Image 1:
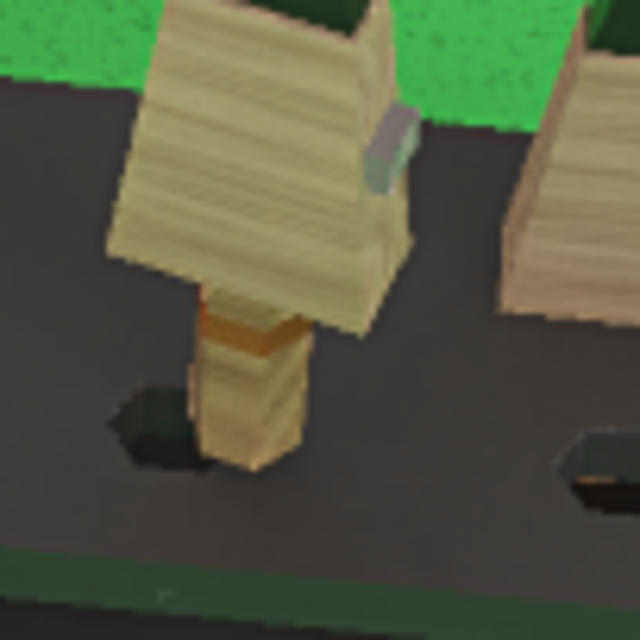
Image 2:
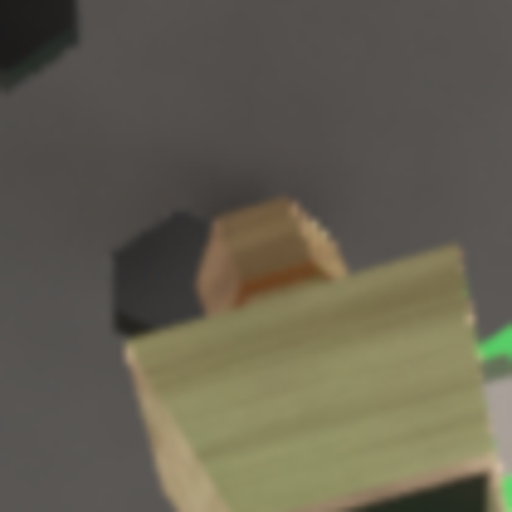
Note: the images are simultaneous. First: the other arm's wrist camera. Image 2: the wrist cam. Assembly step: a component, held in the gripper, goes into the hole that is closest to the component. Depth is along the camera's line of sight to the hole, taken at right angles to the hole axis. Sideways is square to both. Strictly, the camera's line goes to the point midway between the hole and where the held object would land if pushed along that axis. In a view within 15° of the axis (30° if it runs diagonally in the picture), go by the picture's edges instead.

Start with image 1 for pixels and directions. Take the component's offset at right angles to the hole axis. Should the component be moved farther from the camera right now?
Yes

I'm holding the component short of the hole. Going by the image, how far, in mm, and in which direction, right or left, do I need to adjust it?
5.4 mm, left

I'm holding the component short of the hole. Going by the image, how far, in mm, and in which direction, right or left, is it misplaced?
5.4 mm, right

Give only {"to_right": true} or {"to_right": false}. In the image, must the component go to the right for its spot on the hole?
{"to_right": false}

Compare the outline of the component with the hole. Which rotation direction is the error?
Clockwise

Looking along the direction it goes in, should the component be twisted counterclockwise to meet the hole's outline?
Yes.

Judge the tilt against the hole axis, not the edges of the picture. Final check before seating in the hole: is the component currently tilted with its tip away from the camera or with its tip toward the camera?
It is tilted with its tip 4° away from the camera.

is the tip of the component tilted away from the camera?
yes
